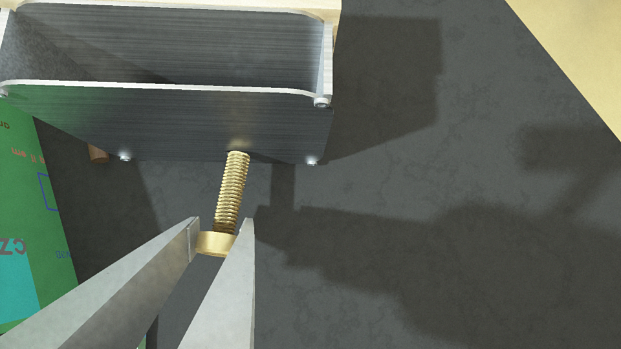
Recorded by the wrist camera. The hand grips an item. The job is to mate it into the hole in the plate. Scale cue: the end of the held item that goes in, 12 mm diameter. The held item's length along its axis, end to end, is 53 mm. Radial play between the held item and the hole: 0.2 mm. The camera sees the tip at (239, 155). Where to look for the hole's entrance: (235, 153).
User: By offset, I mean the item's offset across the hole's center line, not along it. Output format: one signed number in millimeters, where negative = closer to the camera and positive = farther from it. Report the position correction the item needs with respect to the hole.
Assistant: 5.2
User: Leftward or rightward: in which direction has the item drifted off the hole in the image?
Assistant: Rightward
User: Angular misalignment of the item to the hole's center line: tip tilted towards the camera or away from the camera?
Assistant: away
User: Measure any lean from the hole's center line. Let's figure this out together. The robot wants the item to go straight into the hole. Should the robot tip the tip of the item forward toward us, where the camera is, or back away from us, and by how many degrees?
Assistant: Forward toward us, 6 degrees.
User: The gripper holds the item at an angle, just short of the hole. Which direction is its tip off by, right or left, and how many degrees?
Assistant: Right, 7 degrees
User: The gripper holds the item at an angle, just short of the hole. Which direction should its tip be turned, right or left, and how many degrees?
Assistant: Left, 7 degrees
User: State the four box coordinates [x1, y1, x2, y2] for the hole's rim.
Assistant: [224, 150, 247, 156]
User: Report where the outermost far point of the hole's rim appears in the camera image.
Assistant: (235, 156)
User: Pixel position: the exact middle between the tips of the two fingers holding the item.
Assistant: (222, 232)
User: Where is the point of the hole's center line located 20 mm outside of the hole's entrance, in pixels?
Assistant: (233, 189)
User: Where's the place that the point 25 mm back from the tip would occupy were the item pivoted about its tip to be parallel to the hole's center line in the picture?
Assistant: (236, 201)
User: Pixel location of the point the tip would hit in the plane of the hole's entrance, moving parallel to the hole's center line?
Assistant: (239, 151)
